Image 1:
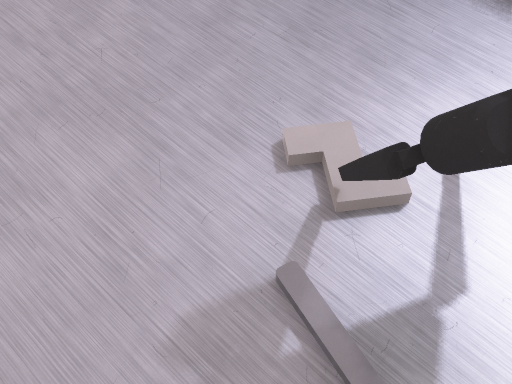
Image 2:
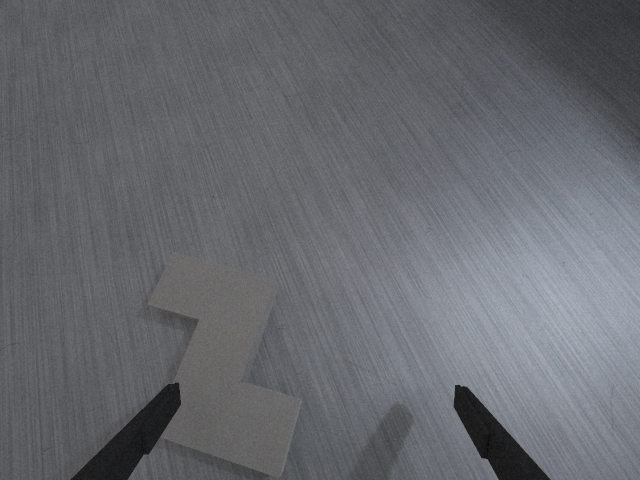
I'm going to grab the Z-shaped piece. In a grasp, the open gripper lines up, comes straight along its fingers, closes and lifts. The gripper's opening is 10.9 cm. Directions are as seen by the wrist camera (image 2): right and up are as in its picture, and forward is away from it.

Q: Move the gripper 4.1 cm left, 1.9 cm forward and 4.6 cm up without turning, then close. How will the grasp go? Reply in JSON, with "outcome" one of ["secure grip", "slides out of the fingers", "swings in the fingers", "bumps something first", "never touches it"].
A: {"outcome": "never touches it"}

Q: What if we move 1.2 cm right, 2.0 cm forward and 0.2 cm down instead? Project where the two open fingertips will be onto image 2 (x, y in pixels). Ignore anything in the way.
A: (224, 377) and (461, 379)
